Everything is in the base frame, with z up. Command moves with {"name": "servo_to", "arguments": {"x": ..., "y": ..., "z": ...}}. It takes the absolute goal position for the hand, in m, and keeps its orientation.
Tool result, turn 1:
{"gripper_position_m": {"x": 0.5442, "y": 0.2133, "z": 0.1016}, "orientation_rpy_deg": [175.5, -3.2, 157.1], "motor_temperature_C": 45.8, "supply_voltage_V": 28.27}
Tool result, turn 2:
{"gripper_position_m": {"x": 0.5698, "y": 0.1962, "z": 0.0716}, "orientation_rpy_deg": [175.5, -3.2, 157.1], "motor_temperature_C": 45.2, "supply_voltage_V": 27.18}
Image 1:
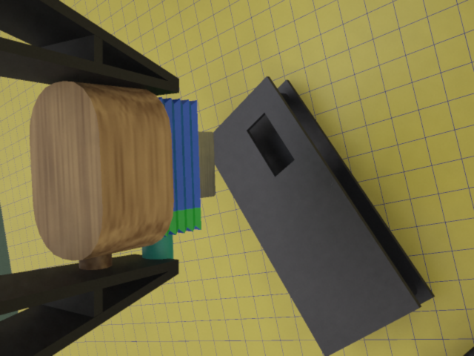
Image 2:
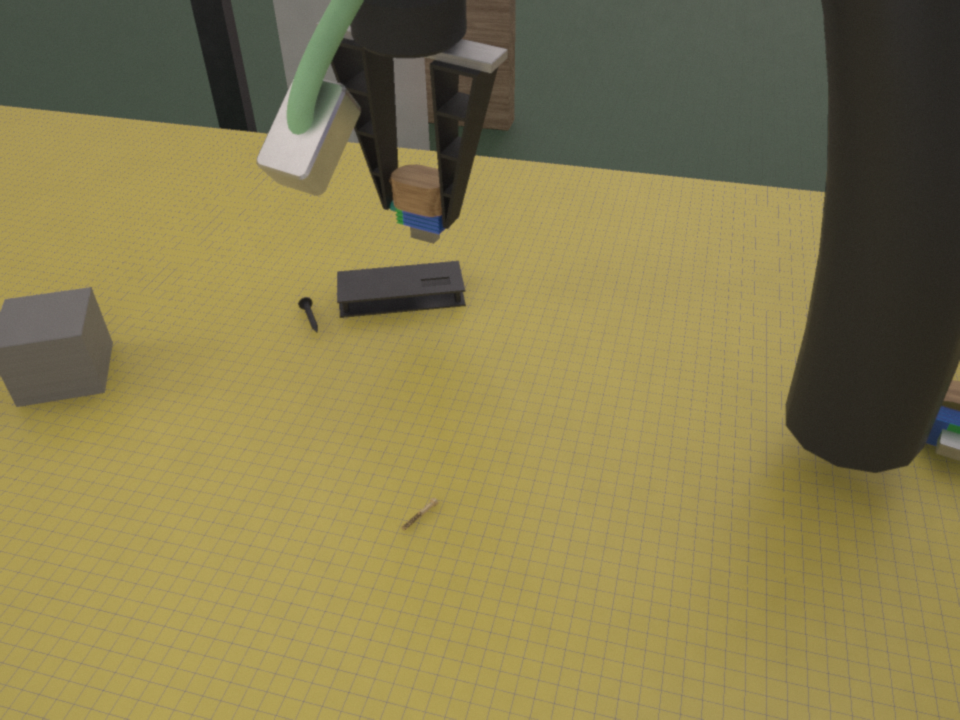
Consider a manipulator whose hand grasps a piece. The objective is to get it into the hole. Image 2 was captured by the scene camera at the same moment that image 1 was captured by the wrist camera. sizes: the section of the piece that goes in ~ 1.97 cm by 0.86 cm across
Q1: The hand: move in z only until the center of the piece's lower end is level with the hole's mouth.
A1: {"name": "servo_to", "arguments": {"x": 0.5698, "y": 0.1962, "z": 0.0350}}

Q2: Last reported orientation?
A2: [175.5, -3.2, 157.1]
